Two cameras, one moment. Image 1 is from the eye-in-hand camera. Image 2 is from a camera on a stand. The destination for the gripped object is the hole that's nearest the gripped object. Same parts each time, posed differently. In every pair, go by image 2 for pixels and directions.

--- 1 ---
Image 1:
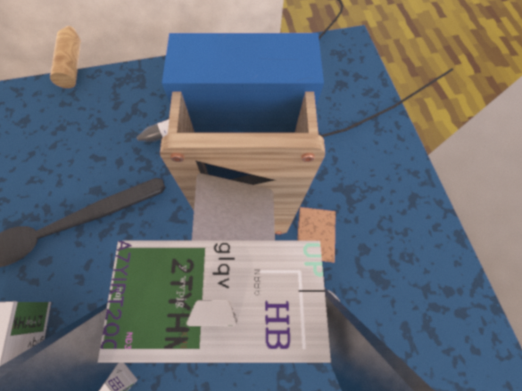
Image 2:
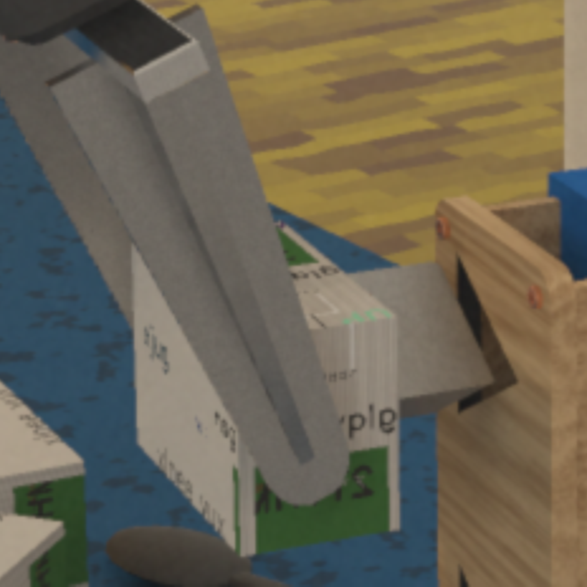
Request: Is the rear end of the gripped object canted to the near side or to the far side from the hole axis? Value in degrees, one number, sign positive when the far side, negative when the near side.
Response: 0.0
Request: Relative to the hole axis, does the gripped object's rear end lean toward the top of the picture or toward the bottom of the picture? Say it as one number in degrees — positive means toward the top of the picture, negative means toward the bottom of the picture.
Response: 0.0
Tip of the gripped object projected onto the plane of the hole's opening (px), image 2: [477, 349]
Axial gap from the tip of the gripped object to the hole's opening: 3.8 mm

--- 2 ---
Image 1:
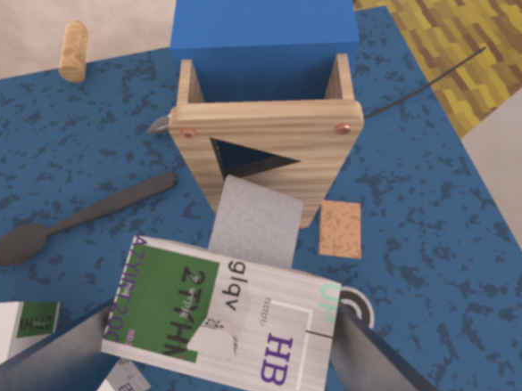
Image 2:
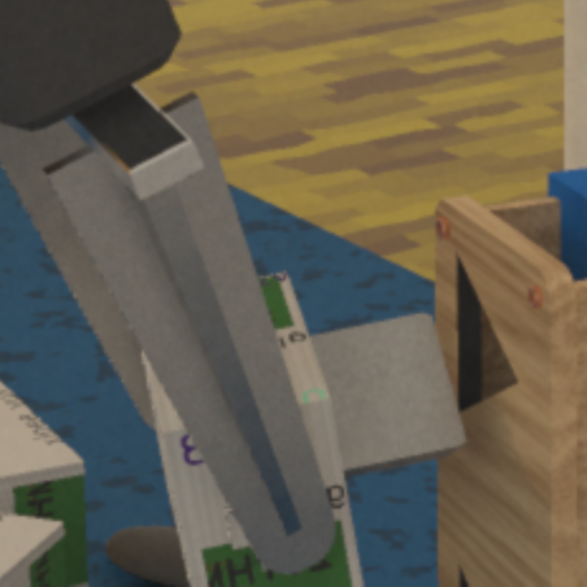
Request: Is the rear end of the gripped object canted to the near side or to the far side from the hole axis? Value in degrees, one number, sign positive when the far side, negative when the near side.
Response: 15.8
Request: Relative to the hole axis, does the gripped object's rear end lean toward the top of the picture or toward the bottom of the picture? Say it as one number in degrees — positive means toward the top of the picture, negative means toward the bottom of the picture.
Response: -2.8
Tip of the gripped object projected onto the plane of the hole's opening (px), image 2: [483, 398]
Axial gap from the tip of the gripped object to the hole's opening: 6.8 mm

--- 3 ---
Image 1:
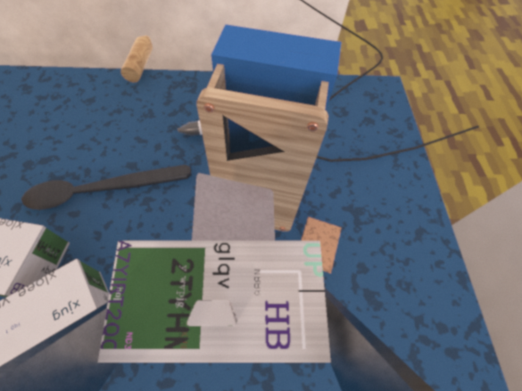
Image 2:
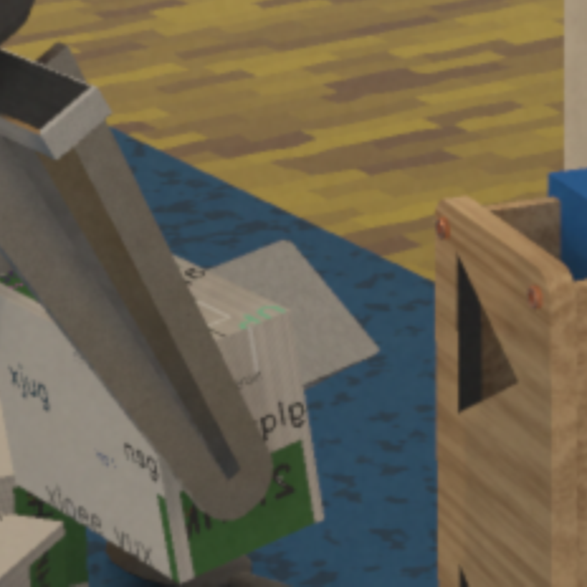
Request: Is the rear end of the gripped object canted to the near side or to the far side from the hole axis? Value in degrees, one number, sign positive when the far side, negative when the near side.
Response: -9.1
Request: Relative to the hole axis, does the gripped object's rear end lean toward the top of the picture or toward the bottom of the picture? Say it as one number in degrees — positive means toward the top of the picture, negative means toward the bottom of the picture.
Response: -12.3
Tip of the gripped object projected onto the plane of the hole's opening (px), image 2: [477, 302]
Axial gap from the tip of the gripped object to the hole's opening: 30.3 mm

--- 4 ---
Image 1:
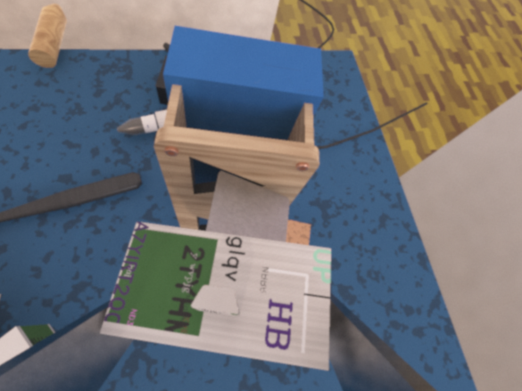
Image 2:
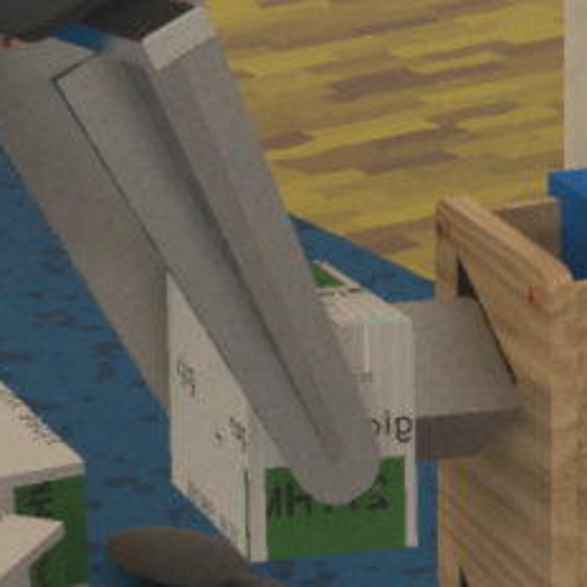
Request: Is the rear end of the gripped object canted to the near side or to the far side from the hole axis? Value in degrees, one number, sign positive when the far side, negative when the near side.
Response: 3.9
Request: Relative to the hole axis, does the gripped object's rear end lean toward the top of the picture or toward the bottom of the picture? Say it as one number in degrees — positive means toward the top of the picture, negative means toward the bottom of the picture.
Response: 3.8
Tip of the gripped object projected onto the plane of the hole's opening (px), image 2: [501, 385]
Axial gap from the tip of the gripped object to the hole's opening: 1.9 mm

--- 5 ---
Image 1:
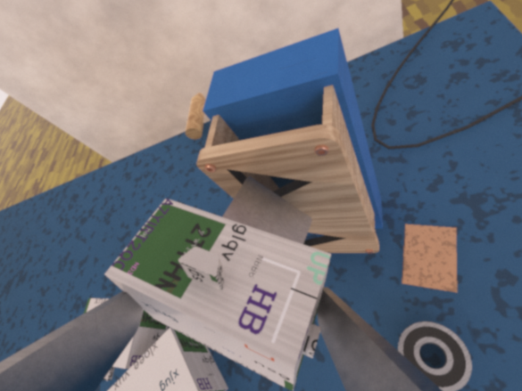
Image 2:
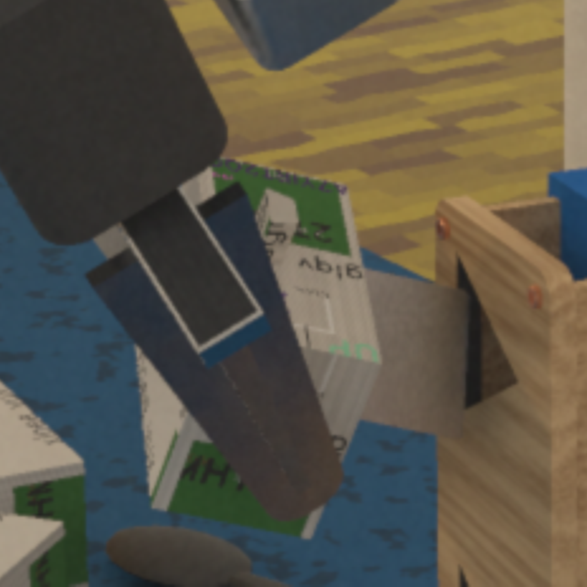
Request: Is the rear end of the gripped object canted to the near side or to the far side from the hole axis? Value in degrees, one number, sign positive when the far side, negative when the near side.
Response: 3.0
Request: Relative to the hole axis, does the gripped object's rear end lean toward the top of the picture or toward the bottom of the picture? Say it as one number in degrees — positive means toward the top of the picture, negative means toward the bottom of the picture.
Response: 19.8
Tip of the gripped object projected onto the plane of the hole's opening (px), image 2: [477, 379]
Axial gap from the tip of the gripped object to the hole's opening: 5.6 mm

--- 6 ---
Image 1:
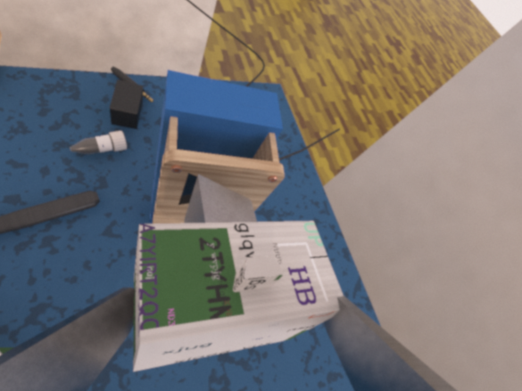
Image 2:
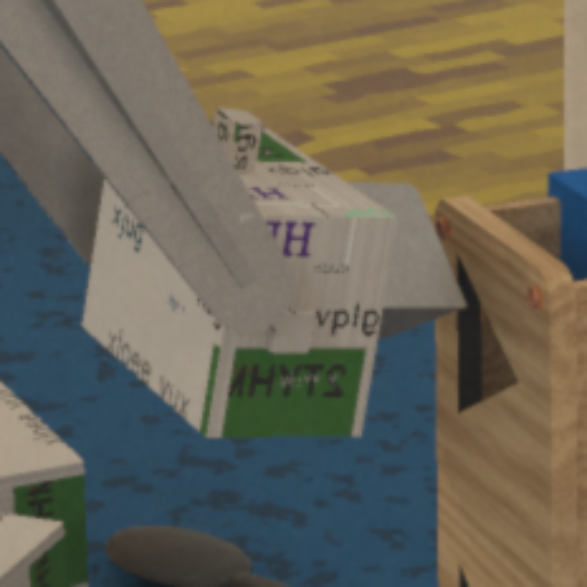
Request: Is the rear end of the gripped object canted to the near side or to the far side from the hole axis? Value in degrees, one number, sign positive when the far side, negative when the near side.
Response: -8.1
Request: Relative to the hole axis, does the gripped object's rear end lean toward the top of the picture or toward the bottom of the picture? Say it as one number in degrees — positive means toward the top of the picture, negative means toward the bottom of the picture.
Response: 7.9
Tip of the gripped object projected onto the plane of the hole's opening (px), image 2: [476, 269]
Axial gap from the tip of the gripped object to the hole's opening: 10.5 mm
